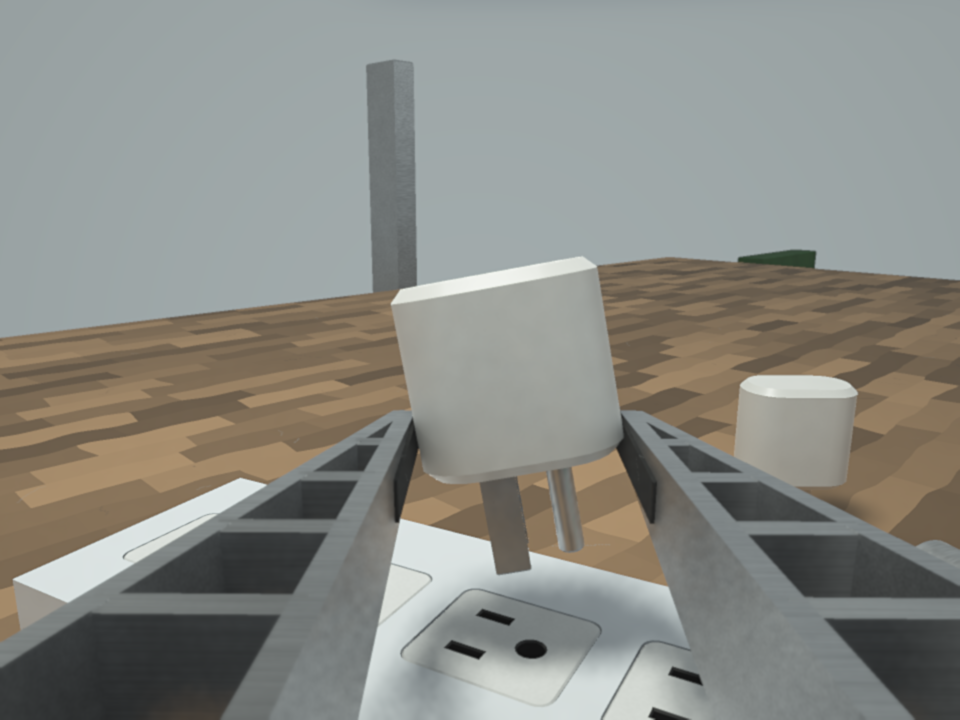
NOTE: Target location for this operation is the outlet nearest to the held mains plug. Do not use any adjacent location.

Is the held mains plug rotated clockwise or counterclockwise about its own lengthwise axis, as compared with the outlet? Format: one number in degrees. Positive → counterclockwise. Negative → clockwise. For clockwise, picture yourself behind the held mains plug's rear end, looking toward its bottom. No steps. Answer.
28
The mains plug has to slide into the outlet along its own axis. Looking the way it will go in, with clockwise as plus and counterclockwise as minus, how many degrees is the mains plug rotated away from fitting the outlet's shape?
-28°
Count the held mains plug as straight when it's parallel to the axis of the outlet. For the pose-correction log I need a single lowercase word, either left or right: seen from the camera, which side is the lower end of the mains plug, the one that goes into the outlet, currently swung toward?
right
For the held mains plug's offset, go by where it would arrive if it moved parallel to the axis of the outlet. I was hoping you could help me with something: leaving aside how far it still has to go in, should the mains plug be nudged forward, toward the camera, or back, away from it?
back
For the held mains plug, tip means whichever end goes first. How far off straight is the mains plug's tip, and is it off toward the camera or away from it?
6°, toward the camera
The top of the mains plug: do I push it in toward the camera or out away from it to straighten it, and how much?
In toward the camera, 6 degrees
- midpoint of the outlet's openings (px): (503,640)
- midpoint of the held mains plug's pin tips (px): (540,553)
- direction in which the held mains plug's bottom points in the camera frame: [0.18, 0.98, 0.12]
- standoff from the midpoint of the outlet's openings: 20.4 mm
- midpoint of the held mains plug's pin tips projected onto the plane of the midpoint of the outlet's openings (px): (538,650)
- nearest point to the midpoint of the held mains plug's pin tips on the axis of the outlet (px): (504,544)
